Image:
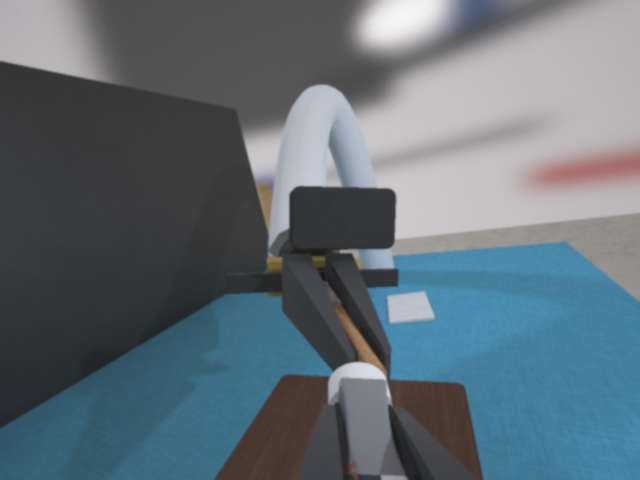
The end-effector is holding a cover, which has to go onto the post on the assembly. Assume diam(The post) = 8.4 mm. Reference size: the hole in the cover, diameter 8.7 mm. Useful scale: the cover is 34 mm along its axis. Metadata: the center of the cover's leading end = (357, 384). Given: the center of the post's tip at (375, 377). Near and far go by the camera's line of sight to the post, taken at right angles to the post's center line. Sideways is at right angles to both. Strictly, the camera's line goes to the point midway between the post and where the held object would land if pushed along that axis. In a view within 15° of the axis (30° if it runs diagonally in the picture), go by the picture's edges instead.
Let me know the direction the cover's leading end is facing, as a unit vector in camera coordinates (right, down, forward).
[0.02, -0.33, 0.94]
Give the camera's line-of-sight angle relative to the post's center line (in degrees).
39.4
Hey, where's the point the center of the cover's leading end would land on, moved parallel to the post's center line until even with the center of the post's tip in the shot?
(354, 379)
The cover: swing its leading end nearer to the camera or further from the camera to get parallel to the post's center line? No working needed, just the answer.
Further
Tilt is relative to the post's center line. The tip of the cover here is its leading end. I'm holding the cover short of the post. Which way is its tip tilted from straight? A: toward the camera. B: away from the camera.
A
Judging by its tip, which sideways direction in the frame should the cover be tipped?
Left
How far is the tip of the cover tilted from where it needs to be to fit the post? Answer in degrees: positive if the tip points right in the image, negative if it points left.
+15.6°
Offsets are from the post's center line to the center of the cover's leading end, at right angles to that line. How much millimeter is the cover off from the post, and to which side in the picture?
6.4 mm to the left
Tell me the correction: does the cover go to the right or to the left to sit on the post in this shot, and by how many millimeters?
To the right, 6.4 millimeters
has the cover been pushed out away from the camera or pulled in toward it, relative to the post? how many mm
pulled in toward the camera, 3.4 mm
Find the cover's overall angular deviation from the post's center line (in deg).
16.7
